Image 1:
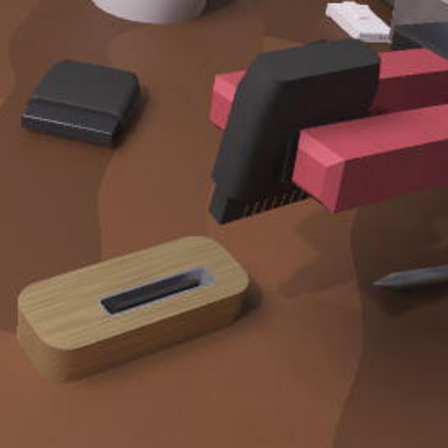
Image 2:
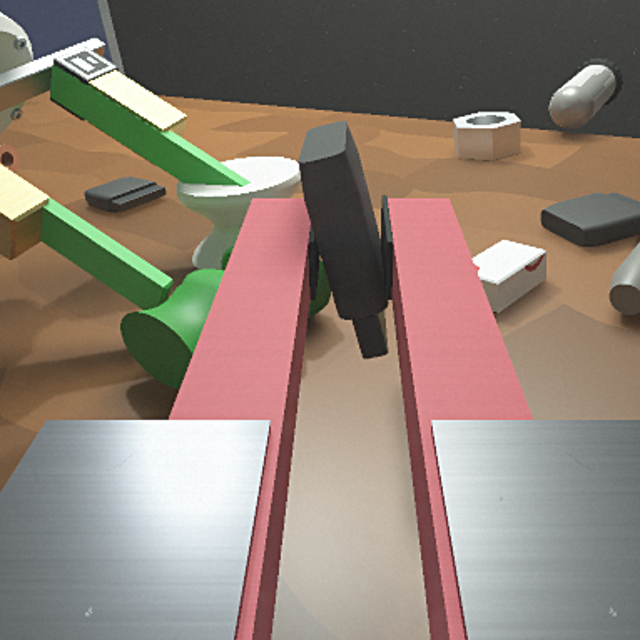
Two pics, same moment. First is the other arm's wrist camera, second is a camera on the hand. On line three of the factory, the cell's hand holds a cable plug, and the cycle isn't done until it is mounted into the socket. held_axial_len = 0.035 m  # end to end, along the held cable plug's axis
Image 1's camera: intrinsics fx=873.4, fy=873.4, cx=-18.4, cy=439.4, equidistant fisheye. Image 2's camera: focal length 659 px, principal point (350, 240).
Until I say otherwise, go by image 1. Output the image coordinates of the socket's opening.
(158, 290)
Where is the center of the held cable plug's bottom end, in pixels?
(268, 201)
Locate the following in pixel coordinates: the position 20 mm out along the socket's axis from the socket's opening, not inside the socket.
(171, 219)
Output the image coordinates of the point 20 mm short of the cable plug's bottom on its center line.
(297, 124)
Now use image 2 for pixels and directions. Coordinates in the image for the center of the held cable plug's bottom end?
(373, 319)
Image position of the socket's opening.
(443, 403)
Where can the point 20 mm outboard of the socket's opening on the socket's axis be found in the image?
(438, 325)
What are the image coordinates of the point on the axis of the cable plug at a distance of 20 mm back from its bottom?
(346, 221)
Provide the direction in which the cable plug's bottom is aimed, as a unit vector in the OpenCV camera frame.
[0.25, 0.90, 0.36]
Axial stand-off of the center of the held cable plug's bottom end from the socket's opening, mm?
30.4 mm
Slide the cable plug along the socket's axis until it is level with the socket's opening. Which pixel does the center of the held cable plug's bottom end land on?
(388, 448)
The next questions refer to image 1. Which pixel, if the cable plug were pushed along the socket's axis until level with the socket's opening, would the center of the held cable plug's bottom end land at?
(239, 312)
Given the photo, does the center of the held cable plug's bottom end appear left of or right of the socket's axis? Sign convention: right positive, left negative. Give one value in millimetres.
18.2
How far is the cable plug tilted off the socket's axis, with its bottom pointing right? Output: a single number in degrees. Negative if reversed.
-4
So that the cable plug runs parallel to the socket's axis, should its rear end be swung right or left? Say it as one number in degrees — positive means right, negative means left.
-4
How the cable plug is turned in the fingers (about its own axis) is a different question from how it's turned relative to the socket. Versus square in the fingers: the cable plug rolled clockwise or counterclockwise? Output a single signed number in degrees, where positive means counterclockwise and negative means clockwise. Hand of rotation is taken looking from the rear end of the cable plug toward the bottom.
0
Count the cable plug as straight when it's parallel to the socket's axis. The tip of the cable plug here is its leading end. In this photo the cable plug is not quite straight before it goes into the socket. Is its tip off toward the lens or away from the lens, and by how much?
Away from the lens, 7°
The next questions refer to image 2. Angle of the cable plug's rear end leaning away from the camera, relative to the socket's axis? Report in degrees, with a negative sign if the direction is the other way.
1
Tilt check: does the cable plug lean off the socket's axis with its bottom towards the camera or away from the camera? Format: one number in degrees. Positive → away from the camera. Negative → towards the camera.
-1
